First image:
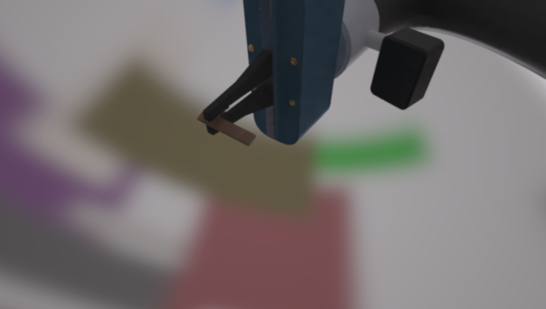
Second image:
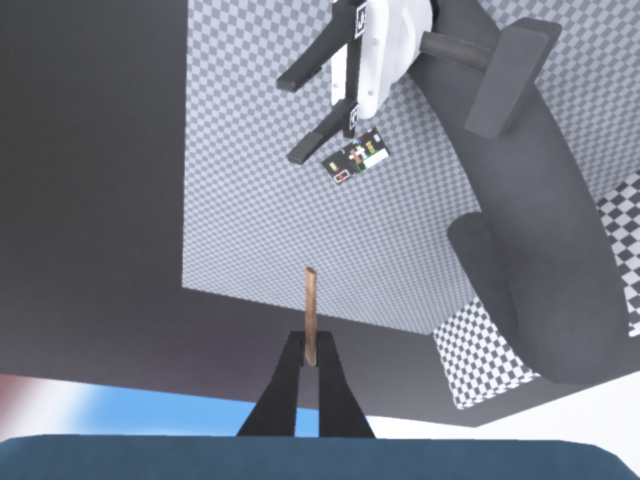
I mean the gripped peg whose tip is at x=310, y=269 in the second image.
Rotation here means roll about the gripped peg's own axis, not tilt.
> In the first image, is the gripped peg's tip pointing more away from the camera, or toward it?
Toward

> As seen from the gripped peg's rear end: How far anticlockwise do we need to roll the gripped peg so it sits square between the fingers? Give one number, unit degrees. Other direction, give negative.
19.7

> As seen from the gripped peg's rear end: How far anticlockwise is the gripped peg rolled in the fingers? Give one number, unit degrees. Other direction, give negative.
-19.7

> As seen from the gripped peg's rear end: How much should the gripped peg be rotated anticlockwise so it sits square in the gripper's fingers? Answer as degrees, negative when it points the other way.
19.7
